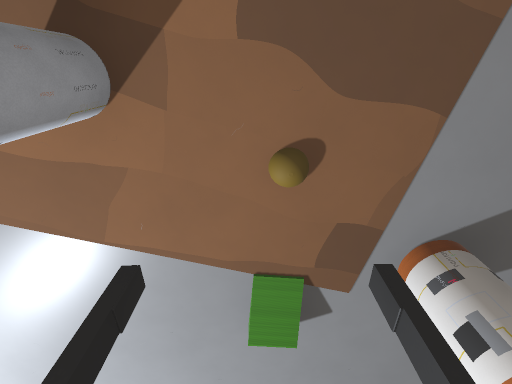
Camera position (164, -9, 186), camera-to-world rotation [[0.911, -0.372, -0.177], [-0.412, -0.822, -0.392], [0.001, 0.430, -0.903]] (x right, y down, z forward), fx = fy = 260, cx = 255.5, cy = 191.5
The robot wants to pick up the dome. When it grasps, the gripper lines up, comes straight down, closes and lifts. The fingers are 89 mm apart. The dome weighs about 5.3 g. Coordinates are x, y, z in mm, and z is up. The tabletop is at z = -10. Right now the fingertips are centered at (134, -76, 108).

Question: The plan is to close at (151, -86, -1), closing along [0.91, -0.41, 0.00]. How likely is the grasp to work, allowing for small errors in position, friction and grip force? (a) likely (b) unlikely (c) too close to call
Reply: c
